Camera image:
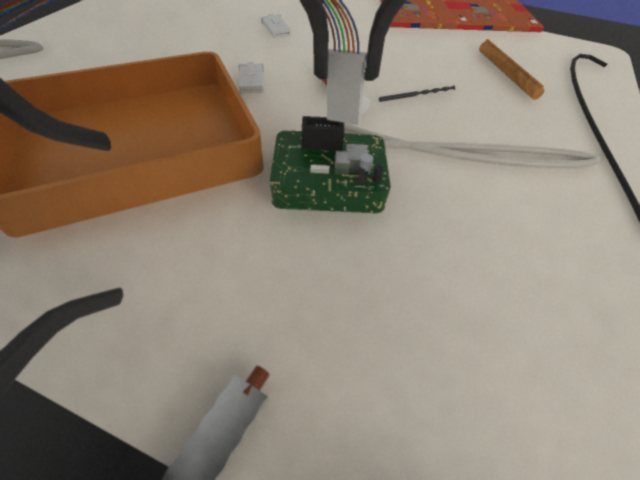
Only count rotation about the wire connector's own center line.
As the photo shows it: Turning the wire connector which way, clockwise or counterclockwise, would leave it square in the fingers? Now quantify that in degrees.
counterclockwise, 19.5 degrees
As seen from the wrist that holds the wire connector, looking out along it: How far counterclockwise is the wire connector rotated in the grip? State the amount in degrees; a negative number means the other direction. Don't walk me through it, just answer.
-19.5
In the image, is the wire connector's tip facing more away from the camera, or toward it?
away
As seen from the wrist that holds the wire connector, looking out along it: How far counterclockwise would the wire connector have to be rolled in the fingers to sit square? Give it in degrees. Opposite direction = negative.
19.5
